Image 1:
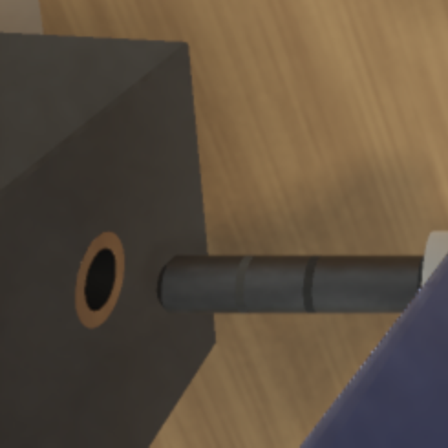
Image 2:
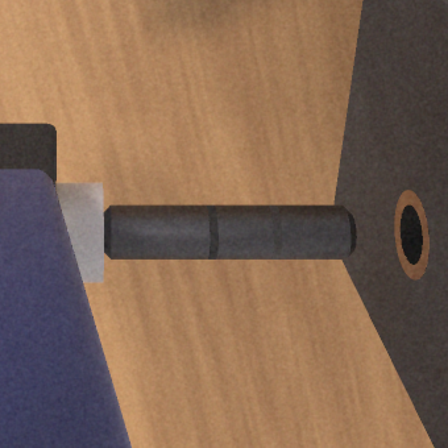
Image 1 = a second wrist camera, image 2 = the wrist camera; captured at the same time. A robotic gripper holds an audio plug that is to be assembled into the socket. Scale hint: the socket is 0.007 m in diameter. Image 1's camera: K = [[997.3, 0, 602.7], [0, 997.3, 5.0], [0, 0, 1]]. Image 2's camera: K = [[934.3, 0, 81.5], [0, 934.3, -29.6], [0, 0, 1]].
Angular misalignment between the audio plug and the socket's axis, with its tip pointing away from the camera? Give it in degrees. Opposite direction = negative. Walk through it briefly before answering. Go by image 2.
If it were straight, the audio plug would be seen about 72° from end-on
It's seen about 74° from end-on
Its rear end leans 74 - 72 = 2° farther from the camera, so its tip points closer to the camera
So: -2

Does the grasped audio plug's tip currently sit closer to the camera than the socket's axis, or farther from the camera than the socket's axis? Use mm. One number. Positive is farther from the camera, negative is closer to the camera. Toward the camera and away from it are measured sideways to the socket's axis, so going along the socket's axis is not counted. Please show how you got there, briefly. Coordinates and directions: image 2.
Image 2: tip at [351, 232], socket at [411, 234]
Image 1: tip at [165, 284], socket at [100, 279]
Let g be the gap along the axis, d the offset away from image 2's camera, and s the offset downward in image 2
s ≈ -0.2 mm
In image 2 it looks 6.8 mm out along the axis: 0.93 g + 0.37 d = 6.8
In image 1 it looks 0.2 mm across the axis (down is positive): -0.93 d - 0.37 s = 0.2
Solving: g = 7.4 mm, d = -0.1 mm
So: -0.1

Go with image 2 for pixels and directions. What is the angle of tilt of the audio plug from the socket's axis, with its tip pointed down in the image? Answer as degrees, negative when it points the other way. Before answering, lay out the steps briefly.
Tip at [351, 232]
30 mm back along its center line: [102, 232]
If it were straight, that would be at [103, 227]
The difference has a component of 4.2 px down in the image
At about 8.65 px/mm, that's 4.2 / 8.65 = 0.5 mm
Its rear end leans asin(0.5 / 30) = 1° that way, so its tip points up in the image
So: -1
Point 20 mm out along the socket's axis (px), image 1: [276, 289]
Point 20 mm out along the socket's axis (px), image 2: [247, 231]
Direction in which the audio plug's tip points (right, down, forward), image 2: [1.00, 0.00, 0.00]
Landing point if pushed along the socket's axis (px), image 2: [411, 233]
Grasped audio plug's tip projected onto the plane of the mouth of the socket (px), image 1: [100, 280]
